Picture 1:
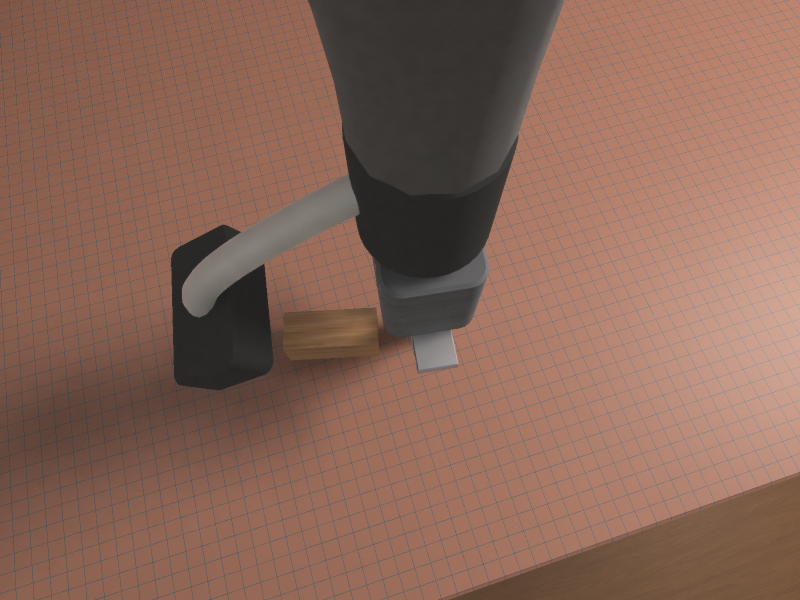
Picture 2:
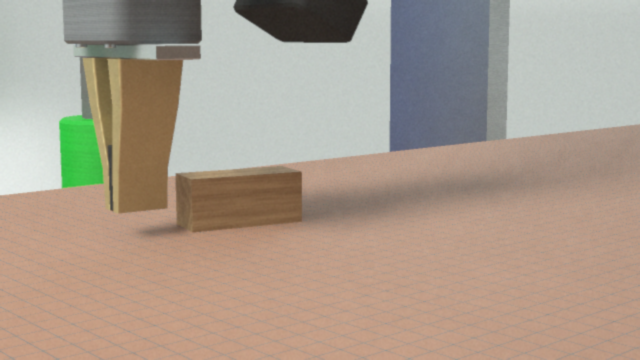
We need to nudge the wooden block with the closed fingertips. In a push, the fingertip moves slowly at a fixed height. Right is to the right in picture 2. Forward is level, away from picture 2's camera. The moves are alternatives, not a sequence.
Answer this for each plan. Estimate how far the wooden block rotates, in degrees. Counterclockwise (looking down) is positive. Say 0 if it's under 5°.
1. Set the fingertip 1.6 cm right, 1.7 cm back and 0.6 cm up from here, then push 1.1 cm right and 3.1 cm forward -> -27
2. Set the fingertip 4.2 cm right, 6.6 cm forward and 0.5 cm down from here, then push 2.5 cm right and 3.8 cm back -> -52
